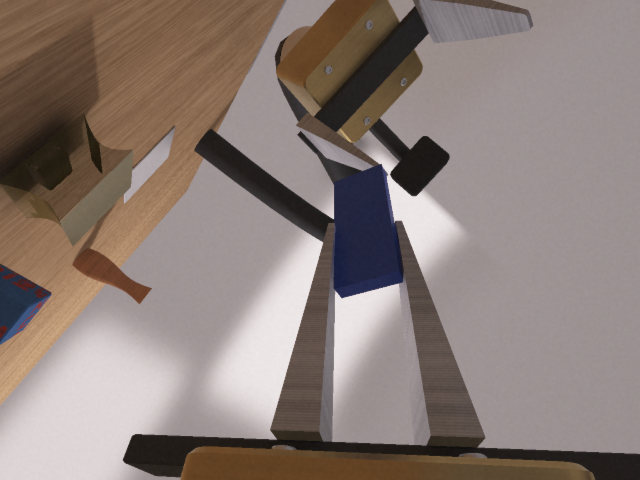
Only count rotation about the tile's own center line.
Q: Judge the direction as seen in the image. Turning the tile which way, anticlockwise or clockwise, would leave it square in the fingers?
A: Clockwise
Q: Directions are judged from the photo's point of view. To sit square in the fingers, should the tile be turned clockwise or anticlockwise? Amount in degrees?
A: 21° clockwise
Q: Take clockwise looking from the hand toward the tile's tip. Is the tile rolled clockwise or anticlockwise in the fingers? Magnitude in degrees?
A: 21° anticlockwise
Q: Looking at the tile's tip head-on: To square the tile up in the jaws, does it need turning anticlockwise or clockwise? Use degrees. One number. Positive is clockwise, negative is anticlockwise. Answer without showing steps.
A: -21
